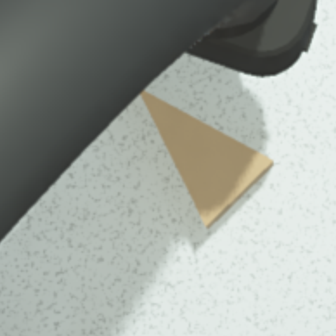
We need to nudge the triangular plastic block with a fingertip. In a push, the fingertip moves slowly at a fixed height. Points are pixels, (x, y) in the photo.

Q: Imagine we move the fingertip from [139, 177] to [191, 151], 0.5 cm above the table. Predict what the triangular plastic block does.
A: It slides, and turns clockwise by about 20° (seen from above).
